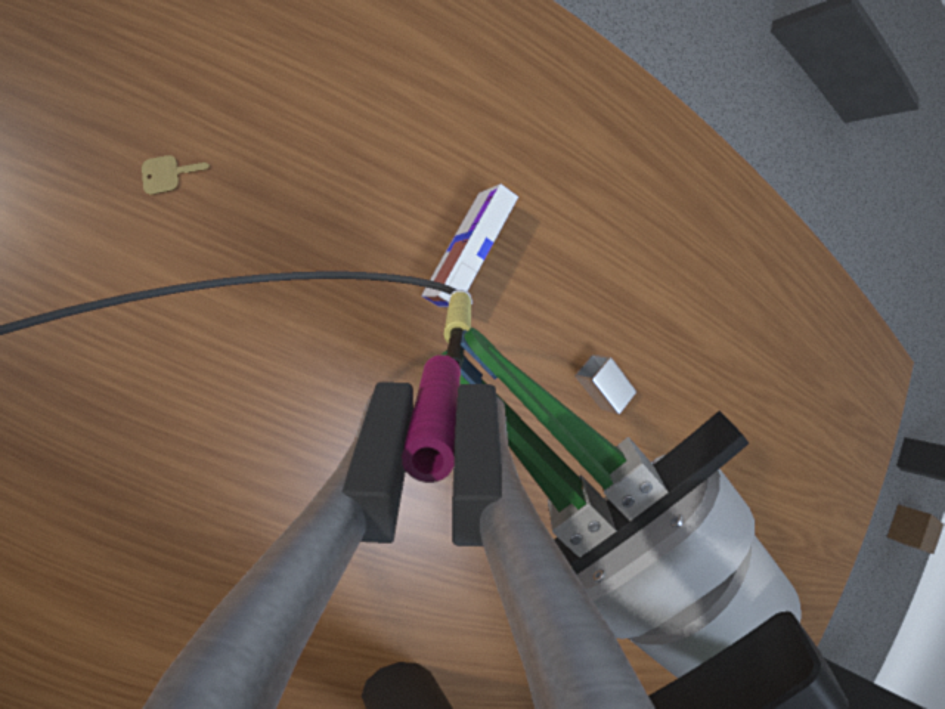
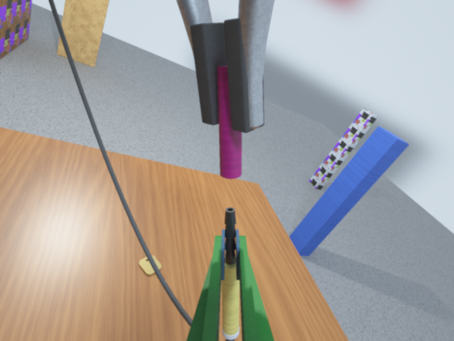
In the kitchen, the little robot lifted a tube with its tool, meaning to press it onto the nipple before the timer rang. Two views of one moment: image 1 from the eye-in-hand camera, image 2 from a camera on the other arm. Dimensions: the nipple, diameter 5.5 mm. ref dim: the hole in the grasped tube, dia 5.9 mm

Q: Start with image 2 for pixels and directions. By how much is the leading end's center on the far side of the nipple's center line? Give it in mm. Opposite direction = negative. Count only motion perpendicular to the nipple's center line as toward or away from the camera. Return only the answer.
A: 4.5
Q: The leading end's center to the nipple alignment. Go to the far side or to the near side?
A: near side
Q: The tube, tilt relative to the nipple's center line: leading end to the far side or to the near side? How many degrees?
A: 0.2 degrees to the near side
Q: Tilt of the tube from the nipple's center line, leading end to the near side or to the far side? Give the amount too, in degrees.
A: 0.2 degrees to the near side
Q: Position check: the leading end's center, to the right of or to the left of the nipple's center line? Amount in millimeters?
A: 0.3 mm right
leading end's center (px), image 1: (441, 372)
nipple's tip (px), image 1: (454, 364)
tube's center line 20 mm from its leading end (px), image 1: (436, 403)
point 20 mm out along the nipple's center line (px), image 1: (452, 391)
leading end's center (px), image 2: (230, 174)
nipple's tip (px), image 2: (230, 209)
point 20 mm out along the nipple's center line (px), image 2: (230, 169)
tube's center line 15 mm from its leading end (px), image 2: (230, 142)
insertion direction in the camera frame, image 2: [0.00, 0.93, 0.37]
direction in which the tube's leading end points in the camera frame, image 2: [0.01, 0.93, 0.37]
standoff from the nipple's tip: 15.4 mm
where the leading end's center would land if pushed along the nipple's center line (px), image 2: (230, 204)
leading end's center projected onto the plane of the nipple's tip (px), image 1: (444, 353)
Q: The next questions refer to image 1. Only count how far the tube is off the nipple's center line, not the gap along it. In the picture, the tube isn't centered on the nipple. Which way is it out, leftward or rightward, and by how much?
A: Leftward, 3.3 mm
